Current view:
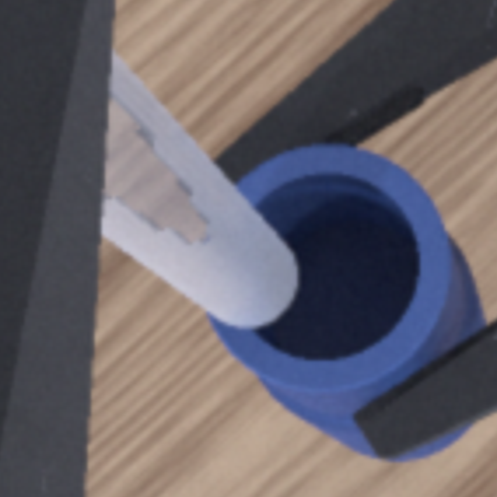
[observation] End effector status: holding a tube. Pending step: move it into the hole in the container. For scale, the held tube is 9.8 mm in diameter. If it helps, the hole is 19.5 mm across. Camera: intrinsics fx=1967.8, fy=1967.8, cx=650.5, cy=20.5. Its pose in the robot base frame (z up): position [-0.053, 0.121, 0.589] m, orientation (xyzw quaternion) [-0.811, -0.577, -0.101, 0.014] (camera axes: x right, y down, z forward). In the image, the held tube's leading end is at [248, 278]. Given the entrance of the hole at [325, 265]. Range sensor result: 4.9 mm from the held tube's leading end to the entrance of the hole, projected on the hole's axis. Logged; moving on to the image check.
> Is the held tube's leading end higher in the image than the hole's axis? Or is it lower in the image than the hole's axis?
Lower
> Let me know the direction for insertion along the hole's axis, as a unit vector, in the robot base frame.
[0.38, 0.00, -0.93]
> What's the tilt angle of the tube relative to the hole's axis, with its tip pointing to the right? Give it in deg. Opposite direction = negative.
1
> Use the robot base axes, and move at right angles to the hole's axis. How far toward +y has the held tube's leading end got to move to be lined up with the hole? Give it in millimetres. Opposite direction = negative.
7.2
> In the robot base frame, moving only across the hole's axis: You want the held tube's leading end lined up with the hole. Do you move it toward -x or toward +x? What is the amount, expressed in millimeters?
+x, 0.5 mm
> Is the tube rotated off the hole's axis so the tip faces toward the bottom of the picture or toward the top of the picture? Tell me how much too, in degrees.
0 degrees
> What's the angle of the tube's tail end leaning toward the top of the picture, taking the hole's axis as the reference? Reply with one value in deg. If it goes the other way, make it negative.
0
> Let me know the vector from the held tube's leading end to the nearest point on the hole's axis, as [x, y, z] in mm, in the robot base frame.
[0.5, 7.2, 0.2]
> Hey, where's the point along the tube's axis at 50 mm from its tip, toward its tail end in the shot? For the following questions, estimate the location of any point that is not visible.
[139, 179]
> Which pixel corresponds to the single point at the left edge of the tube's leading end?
[199, 278]
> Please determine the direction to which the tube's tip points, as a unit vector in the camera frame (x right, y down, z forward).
[-0.03, 0.28, 0.96]
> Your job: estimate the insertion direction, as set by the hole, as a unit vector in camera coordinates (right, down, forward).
[-0.05, 0.27, 0.96]
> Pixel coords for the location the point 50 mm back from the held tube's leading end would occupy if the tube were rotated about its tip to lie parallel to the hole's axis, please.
[149, 184]
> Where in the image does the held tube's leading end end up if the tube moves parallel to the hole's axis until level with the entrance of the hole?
[255, 285]
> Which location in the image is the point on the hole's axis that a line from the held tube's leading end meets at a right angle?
[319, 258]
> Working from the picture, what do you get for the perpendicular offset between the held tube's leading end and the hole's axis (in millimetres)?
7.3 mm
